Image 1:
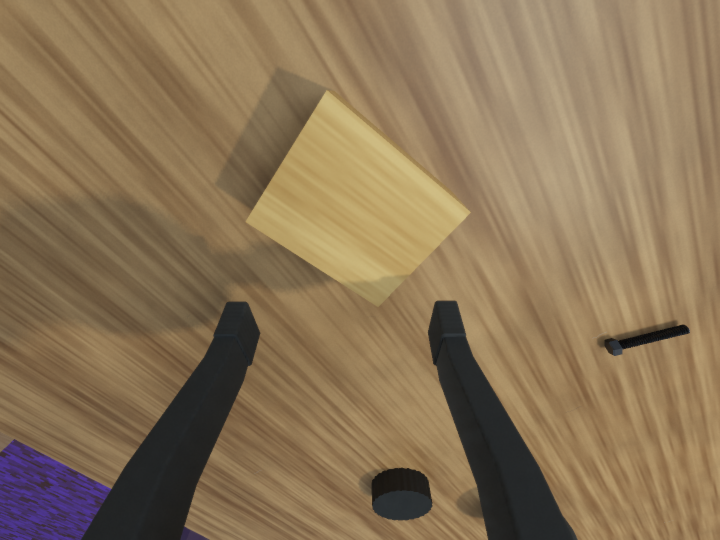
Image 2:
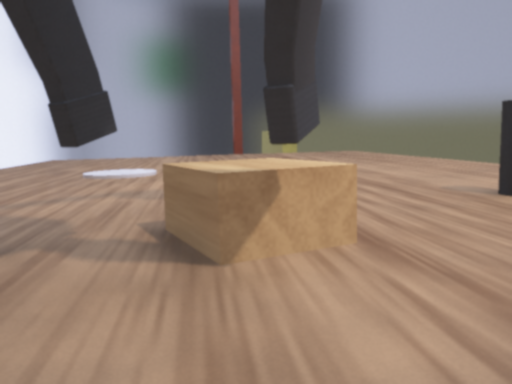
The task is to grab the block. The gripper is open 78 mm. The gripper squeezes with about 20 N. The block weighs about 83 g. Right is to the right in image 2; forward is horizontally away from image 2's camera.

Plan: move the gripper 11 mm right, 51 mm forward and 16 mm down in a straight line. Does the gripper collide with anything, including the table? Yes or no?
Yes
